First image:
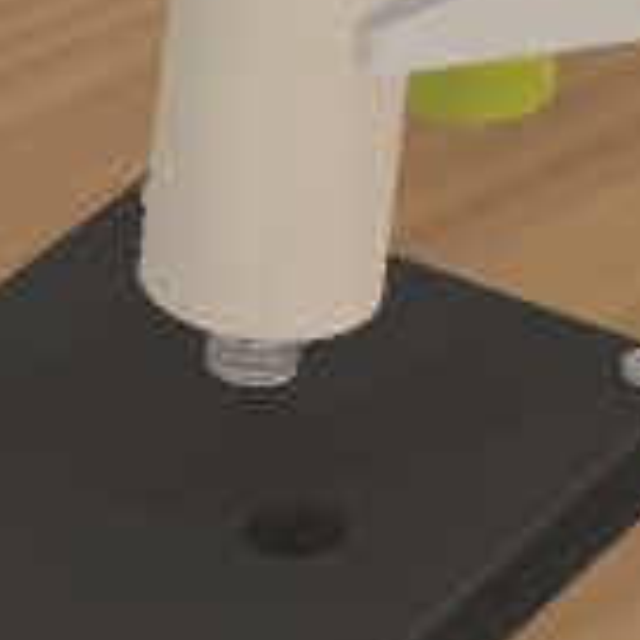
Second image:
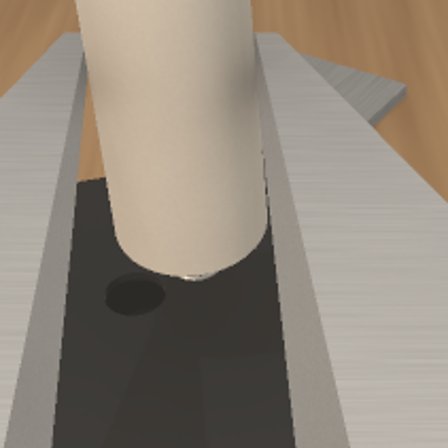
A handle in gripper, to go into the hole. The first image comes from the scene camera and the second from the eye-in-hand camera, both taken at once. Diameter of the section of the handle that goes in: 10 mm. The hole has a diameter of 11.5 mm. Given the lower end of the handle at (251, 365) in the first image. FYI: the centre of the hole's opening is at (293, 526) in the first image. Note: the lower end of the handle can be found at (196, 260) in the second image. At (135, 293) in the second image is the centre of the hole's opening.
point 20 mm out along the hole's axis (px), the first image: (296, 365)
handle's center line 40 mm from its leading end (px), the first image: (290, 22)
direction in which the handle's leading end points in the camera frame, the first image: [-0.10, 0.83, 0.55]
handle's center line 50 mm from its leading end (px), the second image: (165, 18)
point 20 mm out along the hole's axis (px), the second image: (124, 208)
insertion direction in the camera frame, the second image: [0.08, 0.86, 0.50]
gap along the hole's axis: 1.21 cm
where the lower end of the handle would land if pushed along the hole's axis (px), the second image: (200, 312)
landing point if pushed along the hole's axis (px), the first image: (250, 461)

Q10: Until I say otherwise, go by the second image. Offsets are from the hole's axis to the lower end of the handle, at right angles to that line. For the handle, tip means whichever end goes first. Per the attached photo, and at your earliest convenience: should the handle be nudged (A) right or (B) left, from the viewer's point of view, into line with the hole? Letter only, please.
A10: B

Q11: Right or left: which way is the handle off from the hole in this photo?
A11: It's off to the right.

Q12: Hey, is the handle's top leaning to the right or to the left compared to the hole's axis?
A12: left

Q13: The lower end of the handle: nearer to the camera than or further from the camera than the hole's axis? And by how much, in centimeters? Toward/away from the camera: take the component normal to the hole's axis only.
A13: nearer, 0.65 cm

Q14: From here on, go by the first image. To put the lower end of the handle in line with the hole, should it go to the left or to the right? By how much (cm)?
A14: right, 0.47 cm
